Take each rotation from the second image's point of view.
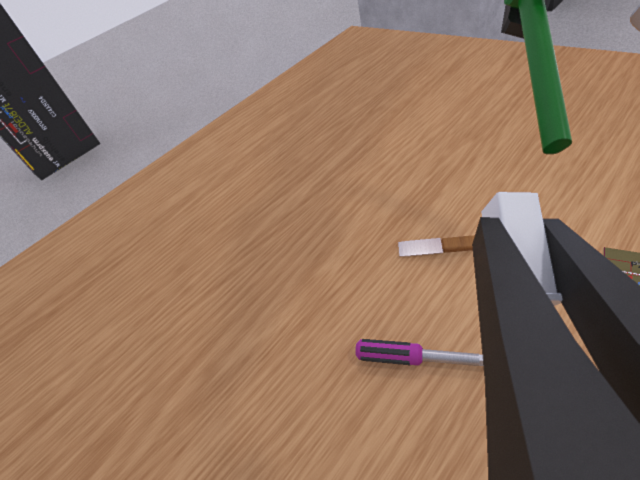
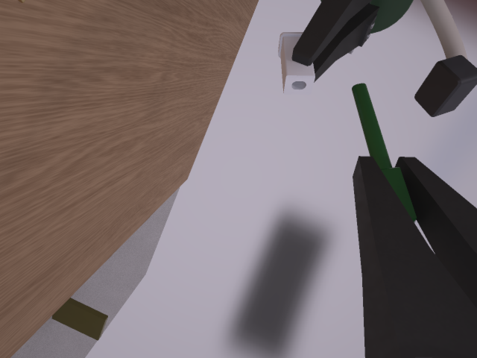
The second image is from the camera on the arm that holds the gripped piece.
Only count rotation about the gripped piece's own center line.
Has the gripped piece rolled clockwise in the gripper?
No
